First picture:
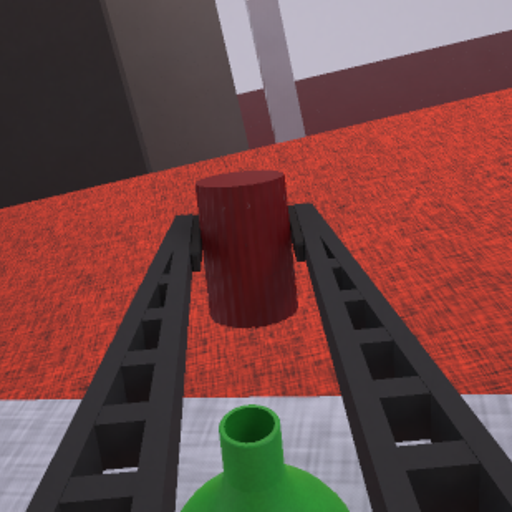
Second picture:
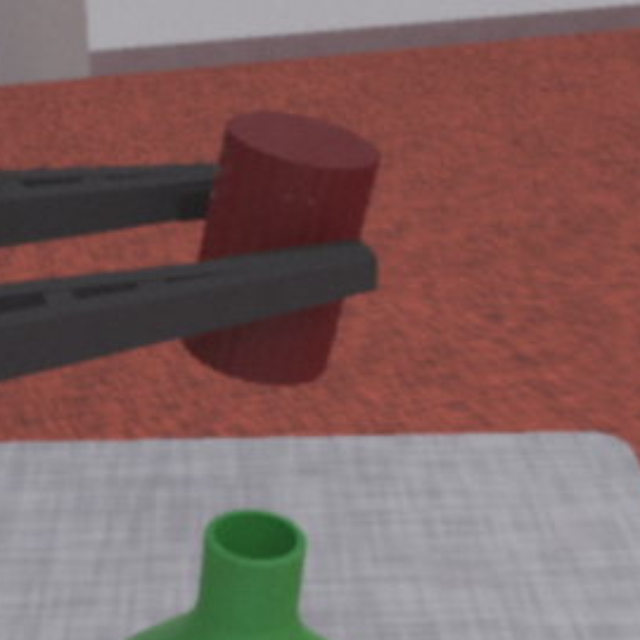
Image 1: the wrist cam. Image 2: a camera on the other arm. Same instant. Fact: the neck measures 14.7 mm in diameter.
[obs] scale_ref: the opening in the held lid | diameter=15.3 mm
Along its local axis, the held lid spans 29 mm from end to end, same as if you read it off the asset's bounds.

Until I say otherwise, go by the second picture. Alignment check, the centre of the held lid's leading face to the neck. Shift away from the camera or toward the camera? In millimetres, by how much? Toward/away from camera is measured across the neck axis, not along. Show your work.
The second picture: leading end at [254, 351], neck at [255, 535]
The first picture: leading end at [254, 309], neck at [249, 424]
Let g be the gap along the axis, d the offset away from the second picture's camera, and s the offset to the right in the second picture
s ≈ -3.0 mm
In the second picture it looks 23.8 mm out along the axis: 0.84 g + 0.54 d = 23.8
In the first picture it looks 3.7 mm across the axis (right is positive): -0.93 d + 0.37 s = 3.7
Solving: g = 31.7 mm, d = -5.2 mm
Answer: 5.2 mm away
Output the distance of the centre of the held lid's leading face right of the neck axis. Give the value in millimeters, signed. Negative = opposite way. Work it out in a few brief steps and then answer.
Leading end at [254, 351], neck at [255, 535]
Gap along the axis ≈ 31.6 mm
Pushed straight on, it lands at [232, 553]
Its miss has a component of 21.2 px left
Scale that way ≈ 7.13 px/mm
Offset = 21.2 / 7.13 = 3.0 mm
Answer: -3.0
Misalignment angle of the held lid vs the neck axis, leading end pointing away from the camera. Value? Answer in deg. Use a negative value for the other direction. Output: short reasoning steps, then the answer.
If it were straight, the held lid would be seen about 63° from end-on
It's seen about 66° from end-on
Its tail end leans 66 - 63 = 3° away from the camera, so its leading end points toward the camera
Answer: -3
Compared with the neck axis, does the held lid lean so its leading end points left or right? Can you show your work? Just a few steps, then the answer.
Leading end at [254, 351]
20 mm back along its center line: [287, 208]
If it were straight, that would be at [269, 208]
The difference has a component of 18.0 px right
At about 8.03 px/mm, that's 18.0 / 8.03 = 2.2 mm
Its tail end leans asin(2.2 / 20) = 6° that way, so its leading end points left
Answer: Left
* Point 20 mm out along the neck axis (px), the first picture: [241, 347]
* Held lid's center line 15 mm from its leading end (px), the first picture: [246, 242]
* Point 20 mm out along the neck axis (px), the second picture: [269, 412]
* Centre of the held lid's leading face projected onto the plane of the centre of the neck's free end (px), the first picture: [267, 436]
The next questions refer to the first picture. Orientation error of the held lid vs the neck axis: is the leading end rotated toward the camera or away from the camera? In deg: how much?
7° toward
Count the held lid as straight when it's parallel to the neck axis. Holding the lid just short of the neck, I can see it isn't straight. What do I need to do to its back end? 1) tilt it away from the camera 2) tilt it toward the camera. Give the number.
2
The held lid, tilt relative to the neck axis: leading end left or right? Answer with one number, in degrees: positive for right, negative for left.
0
